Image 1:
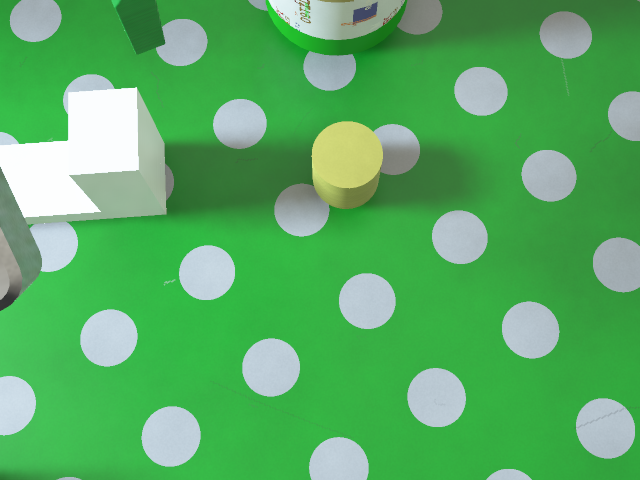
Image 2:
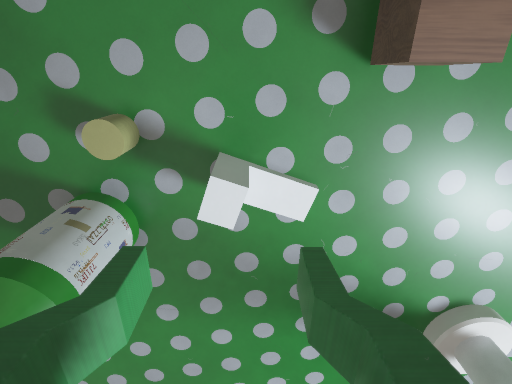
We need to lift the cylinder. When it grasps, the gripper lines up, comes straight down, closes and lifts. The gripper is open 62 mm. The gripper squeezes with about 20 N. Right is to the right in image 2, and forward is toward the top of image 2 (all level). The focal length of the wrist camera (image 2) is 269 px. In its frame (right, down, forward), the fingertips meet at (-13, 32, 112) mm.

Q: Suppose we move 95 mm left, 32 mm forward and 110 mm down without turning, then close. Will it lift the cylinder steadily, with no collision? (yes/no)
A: yes

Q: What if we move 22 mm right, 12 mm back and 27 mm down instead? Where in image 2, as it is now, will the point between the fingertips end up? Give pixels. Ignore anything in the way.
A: (272, 252)

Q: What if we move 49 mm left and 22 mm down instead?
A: (127, 239)
